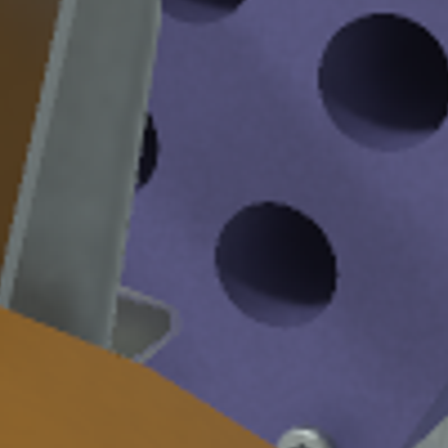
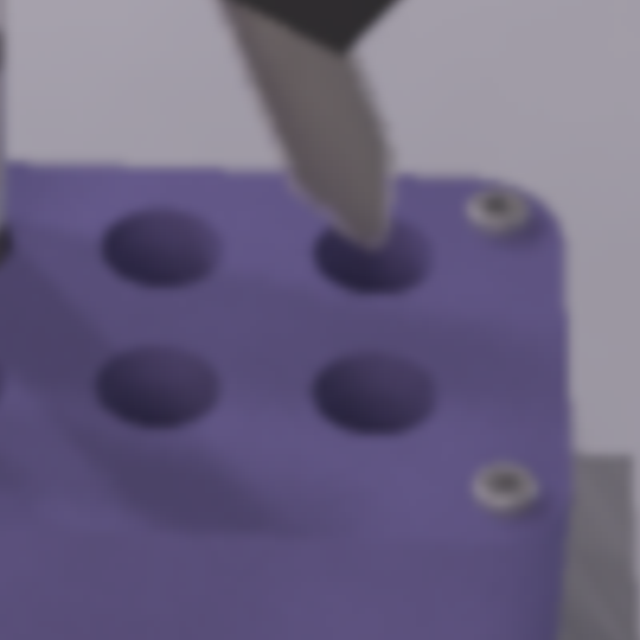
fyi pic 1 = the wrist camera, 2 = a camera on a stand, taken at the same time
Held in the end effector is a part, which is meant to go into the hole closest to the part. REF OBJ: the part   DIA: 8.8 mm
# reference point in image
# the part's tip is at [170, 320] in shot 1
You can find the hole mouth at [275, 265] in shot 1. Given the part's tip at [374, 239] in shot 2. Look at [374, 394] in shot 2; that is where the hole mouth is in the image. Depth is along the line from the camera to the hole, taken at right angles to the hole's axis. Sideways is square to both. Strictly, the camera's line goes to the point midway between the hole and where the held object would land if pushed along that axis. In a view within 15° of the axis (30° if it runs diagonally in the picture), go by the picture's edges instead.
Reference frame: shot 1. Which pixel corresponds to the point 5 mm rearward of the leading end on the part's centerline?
[117, 329]
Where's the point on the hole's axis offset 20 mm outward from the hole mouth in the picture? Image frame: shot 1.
[149, 348]
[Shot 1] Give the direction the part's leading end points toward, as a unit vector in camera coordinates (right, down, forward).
[0.84, -0.13, 0.53]
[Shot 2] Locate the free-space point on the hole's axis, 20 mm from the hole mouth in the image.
[388, 196]
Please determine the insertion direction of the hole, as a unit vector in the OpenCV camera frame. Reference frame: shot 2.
[-0.02, 0.68, 0.73]
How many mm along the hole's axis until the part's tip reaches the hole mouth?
15.7 mm
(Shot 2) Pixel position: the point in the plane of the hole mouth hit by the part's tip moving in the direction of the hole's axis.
[363, 392]
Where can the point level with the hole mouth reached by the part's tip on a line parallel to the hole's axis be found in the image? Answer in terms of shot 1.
[267, 257]
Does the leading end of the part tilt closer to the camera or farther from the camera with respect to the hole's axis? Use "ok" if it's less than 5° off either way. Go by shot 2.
ok
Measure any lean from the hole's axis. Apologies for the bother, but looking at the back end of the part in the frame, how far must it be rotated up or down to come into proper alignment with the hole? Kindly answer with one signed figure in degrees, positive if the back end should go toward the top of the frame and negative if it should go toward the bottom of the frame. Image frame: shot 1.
-17.6°
